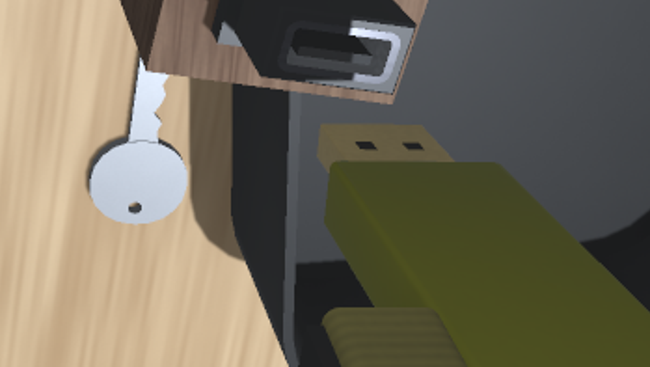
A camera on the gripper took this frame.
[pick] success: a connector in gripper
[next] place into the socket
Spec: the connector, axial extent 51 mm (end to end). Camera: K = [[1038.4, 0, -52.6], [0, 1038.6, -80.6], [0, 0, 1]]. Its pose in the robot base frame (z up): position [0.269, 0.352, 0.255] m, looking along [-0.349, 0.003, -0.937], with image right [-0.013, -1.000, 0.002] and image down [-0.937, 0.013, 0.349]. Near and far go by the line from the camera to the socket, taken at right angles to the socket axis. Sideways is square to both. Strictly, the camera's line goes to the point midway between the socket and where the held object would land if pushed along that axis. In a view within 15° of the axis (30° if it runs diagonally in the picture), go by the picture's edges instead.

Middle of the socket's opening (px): x=339, y=52
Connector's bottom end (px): x=368, y=140
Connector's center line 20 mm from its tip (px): x=442, y=233
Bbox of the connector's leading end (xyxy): [316, 122, 421, 158]
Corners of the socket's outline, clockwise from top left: x=295, y=27, x=393, y=40, x=381, y=77, x=284, y=63
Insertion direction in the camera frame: [0.00, -0.35, 0.94]
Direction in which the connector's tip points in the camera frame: [0.02, -0.26, 0.96]
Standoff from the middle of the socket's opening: 11.2 mm
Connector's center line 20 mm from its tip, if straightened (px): x=444, y=249
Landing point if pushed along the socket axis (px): x=335, y=92
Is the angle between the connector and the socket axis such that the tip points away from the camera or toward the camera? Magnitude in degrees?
5° away
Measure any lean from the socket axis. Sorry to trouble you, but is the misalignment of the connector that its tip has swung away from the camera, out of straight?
Yes
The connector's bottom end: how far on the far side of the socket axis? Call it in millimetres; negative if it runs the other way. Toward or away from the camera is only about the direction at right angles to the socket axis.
4.8
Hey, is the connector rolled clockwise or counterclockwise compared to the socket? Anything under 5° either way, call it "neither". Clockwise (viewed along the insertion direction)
Counterclockwise
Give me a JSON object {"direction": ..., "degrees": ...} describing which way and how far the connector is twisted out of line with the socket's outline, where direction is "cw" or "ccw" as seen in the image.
{"direction": "ccw", "degrees": 9}
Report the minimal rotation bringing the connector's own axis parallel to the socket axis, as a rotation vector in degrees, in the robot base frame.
[1, -5, 0]
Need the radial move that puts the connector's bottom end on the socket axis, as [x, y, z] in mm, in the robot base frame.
[5.9, 0.2, 0.0]
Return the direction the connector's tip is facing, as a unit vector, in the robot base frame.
[-0.09, -0.02, -1.00]
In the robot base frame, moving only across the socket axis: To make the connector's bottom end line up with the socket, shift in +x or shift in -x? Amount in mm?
5.9 mm +x
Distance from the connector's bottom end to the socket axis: 5.9 mm
